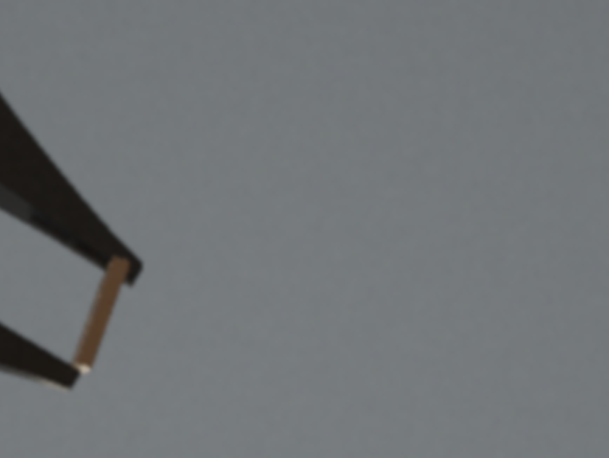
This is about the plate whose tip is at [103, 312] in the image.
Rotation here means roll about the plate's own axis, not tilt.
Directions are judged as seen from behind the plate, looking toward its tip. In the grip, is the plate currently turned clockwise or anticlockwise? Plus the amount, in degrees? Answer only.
11° clockwise
